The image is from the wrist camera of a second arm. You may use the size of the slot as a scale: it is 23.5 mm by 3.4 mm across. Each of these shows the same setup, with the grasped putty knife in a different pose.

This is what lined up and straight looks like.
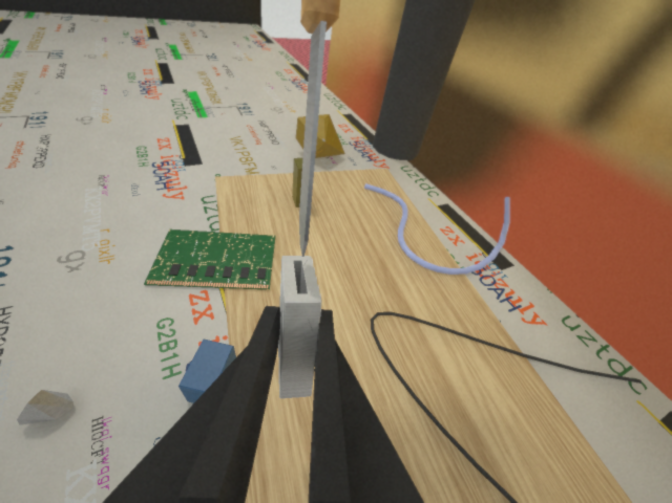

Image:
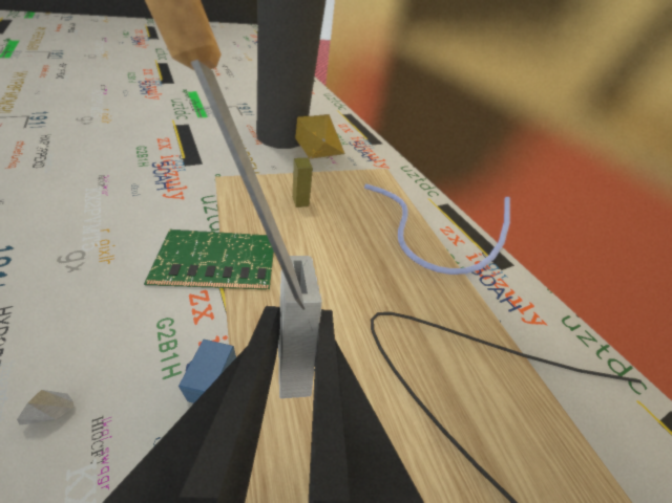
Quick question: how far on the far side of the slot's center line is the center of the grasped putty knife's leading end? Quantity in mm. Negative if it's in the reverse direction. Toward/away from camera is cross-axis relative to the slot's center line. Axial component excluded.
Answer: -18.5
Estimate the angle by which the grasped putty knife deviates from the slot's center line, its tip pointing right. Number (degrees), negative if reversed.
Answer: 23
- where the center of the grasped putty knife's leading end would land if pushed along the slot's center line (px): (301,306)
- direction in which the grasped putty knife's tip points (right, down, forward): [0.27, 0.84, 0.47]

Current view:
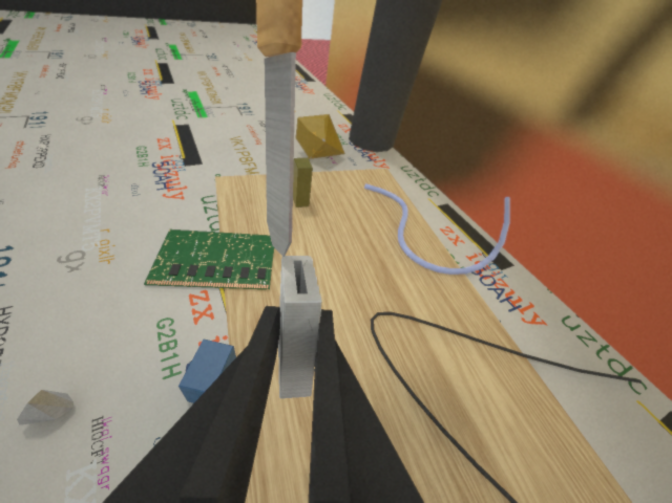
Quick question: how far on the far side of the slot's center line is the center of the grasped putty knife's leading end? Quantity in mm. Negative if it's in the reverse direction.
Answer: 10.0
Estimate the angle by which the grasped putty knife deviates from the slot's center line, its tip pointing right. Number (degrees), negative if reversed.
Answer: 2
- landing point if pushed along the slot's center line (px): (278,261)
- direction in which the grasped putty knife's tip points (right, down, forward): [-0.08, 0.90, 0.42]

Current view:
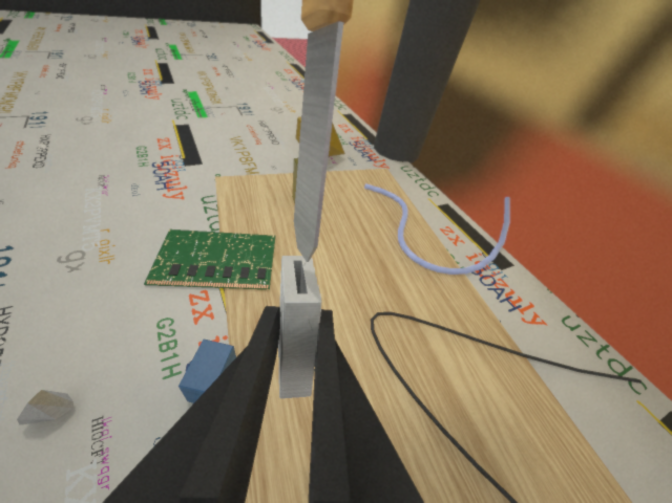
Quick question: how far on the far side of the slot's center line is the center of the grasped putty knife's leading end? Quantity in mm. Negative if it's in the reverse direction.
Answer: -3.6
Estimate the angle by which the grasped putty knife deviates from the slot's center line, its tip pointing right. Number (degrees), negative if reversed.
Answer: -1
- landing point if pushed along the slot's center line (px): (300,280)
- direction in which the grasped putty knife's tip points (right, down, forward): [-0.13, 0.89, 0.43]

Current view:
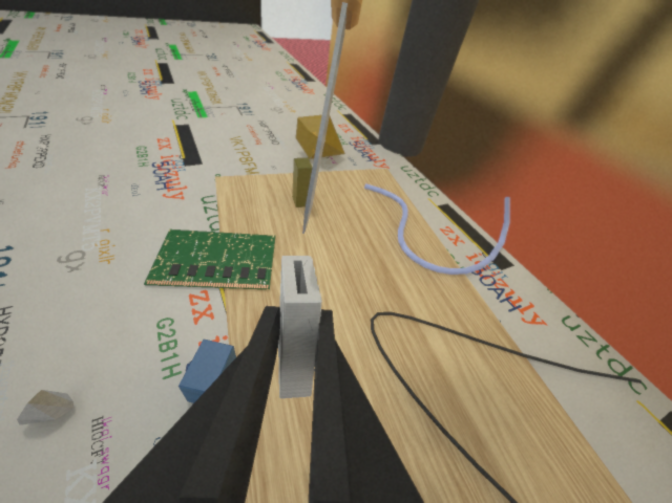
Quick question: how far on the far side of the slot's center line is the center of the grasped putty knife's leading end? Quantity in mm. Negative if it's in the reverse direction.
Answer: 3.5
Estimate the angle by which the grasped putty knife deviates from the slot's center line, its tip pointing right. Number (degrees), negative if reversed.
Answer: -6
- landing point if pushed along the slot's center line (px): (301,270)
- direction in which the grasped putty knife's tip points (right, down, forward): [-0.21, 0.93, 0.30]

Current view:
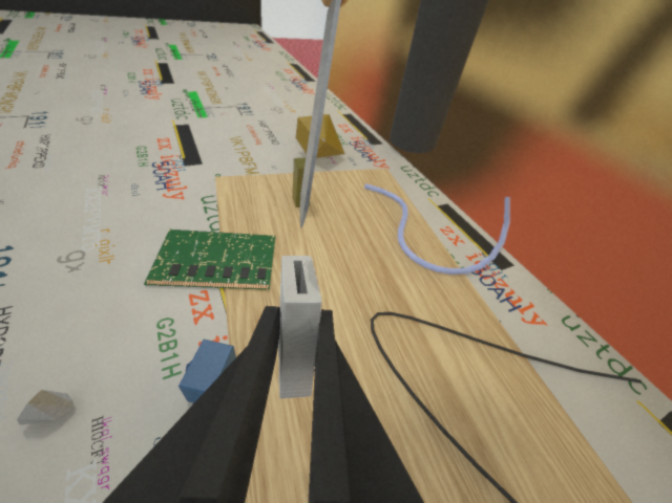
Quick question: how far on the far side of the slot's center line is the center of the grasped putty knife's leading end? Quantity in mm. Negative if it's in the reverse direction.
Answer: 5.5
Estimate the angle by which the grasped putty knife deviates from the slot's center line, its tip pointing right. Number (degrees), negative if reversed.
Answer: -4
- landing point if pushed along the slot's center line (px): (297,267)
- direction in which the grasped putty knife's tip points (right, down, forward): [-0.19, 0.89, 0.41]

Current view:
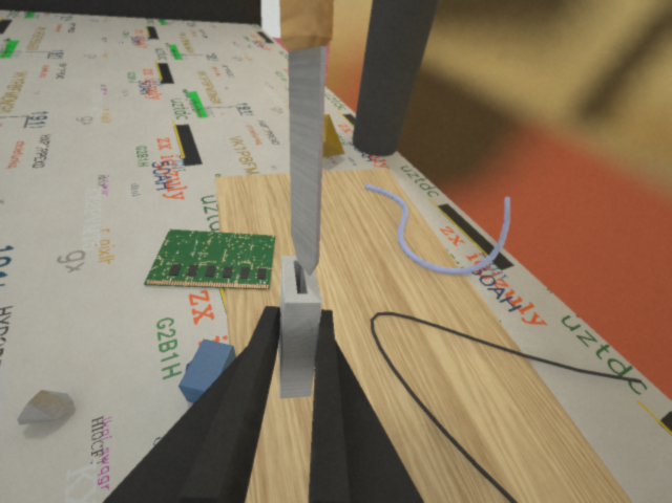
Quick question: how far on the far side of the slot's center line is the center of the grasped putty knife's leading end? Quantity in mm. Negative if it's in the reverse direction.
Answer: -3.6
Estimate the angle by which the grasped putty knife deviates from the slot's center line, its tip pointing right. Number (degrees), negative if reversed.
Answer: 4
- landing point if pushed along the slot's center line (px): (302,280)
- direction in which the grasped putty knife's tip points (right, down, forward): [-0.05, 0.88, 0.47]
